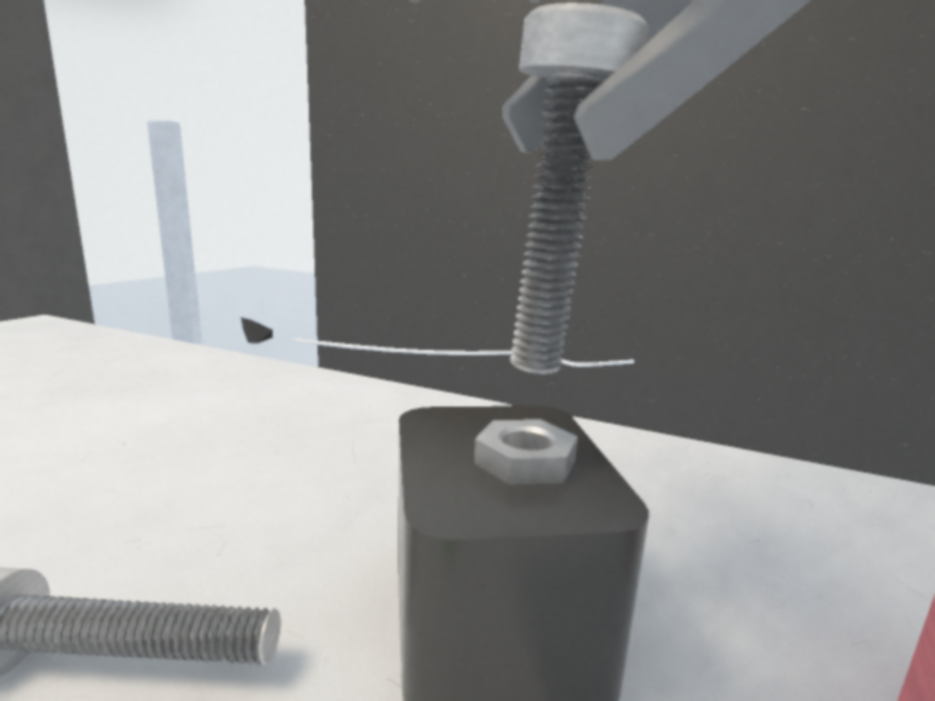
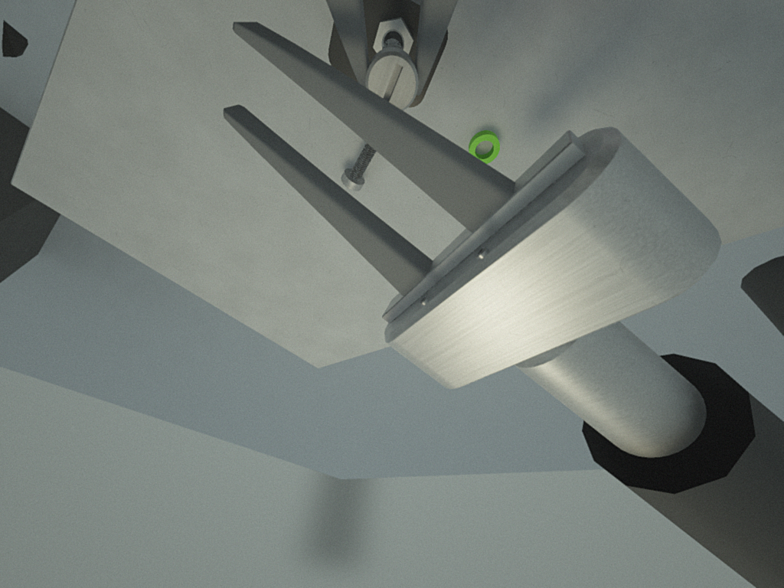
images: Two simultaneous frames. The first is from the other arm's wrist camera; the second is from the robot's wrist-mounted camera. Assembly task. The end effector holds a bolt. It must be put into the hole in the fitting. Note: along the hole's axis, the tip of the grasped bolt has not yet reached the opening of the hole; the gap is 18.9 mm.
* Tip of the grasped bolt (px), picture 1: (535, 364)
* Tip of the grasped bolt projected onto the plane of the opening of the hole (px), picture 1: (529, 439)
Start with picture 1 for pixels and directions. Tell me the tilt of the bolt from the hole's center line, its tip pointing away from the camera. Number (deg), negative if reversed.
4
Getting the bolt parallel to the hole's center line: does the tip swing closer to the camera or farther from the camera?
Closer
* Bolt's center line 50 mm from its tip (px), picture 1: (570, 129)
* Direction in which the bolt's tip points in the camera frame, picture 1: [-0.10, 0.92, 0.37]
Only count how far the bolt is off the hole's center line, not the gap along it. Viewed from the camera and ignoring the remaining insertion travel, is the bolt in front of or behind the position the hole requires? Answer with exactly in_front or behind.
in_front
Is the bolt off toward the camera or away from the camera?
toward the camera
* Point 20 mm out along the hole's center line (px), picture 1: (533, 358)
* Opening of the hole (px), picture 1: (527, 437)
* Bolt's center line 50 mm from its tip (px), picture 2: (391, 73)
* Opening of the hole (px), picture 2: (393, 44)
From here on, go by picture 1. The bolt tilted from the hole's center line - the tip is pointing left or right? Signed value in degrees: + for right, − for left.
-3
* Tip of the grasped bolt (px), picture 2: (391, 51)
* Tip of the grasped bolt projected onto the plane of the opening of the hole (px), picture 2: (394, 44)
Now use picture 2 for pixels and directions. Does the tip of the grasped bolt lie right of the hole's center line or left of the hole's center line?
Right
